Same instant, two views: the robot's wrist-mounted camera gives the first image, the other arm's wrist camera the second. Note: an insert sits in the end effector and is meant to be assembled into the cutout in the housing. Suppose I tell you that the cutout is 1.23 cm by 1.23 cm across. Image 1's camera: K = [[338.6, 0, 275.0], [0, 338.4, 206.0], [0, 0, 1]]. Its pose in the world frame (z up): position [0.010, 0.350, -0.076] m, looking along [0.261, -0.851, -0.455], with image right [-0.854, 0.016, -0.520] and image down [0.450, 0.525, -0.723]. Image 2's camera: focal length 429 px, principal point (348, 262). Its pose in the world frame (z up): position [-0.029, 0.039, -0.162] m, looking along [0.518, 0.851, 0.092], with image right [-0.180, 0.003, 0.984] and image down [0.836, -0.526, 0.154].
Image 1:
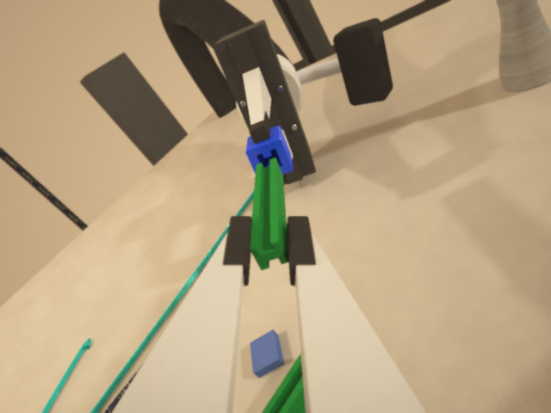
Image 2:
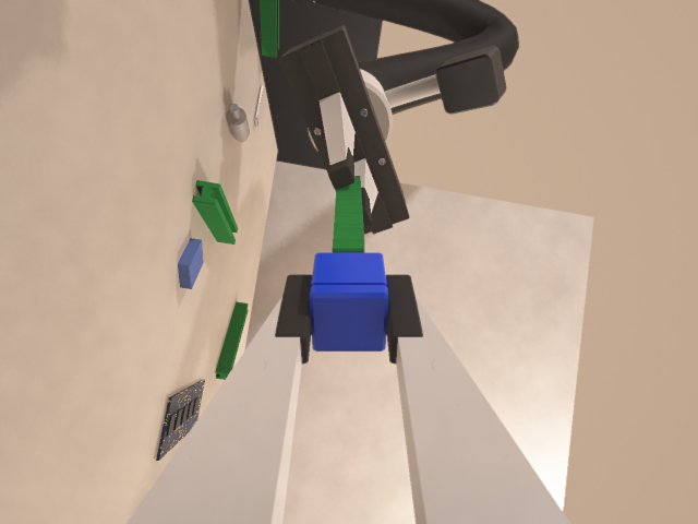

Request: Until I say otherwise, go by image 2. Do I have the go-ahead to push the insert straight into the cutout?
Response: Yes. It's lined up and straight, so push it straight in.
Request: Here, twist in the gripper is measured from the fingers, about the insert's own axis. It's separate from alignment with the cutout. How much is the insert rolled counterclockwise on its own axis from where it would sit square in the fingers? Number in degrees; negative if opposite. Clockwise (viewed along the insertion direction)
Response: 21.6
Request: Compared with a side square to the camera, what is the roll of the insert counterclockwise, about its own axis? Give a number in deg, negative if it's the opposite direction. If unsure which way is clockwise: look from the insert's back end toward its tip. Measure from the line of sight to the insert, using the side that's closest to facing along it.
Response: -0.1
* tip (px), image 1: (269, 169)
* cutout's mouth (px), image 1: (269, 161)
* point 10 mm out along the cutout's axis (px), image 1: (269, 168)
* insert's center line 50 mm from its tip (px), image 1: (269, 218)
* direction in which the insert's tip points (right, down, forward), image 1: [-0.01, -0.53, 0.85]
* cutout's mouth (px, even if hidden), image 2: (349, 280)
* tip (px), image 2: (348, 263)
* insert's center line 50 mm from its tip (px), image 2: (348, 207)
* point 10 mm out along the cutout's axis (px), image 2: (349, 265)
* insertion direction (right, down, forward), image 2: [0.00, 0.53, -0.85]
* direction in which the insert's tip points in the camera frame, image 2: [0.00, 0.52, -0.85]
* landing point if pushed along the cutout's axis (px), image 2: (348, 280)
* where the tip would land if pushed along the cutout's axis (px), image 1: (269, 161)
